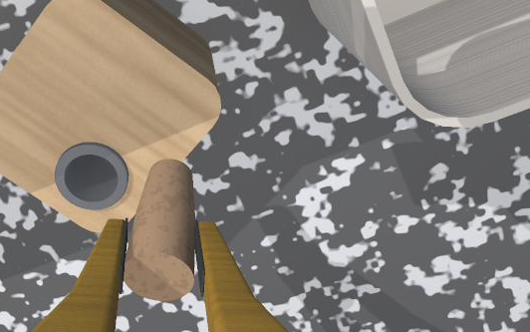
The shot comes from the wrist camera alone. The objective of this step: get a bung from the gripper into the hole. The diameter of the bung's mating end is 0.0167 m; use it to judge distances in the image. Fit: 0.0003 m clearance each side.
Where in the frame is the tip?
[170, 175]
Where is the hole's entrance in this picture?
[91, 178]
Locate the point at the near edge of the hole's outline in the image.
[94, 154]
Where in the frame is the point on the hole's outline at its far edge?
[87, 201]
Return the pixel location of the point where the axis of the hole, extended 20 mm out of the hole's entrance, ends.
[79, 216]
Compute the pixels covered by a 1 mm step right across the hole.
3.2
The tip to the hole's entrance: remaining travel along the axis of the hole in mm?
4.3 mm
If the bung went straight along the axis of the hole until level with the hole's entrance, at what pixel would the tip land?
[171, 168]
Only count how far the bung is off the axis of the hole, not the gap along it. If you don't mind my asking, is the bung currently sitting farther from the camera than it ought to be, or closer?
closer
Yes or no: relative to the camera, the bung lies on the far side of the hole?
No
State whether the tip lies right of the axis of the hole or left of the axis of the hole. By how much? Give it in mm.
right, 24.2 mm
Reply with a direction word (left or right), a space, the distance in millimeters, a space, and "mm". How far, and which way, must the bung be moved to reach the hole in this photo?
left 24.2 mm
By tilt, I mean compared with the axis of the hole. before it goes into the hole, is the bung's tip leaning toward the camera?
yes
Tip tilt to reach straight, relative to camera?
11.5° away from the camera.
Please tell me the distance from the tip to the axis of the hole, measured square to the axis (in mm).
25.6 mm
